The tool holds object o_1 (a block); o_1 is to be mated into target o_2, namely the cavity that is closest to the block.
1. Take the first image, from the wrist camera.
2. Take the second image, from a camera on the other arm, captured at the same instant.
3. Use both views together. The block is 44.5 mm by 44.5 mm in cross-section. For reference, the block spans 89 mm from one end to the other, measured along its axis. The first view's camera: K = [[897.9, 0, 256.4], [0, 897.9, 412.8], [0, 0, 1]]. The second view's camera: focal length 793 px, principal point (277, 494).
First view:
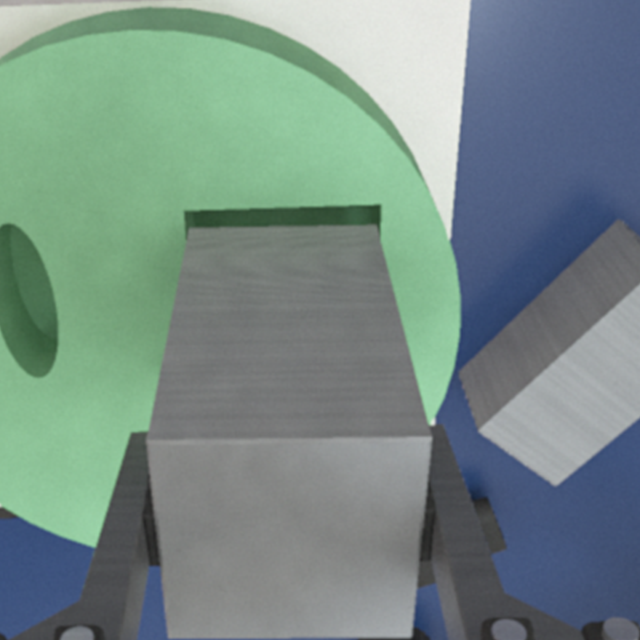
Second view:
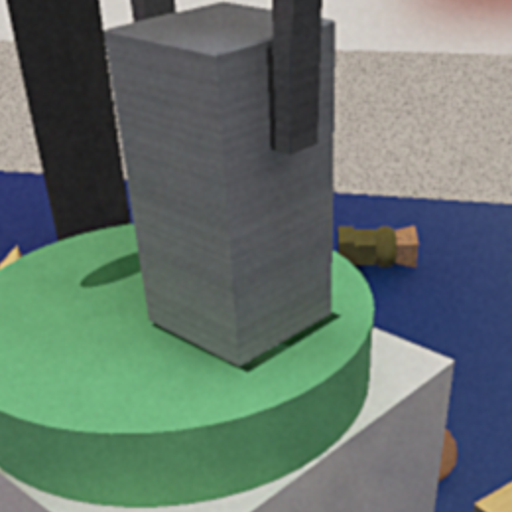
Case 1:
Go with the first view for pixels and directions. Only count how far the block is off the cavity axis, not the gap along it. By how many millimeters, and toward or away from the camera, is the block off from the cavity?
2.6 mm away from the camera.
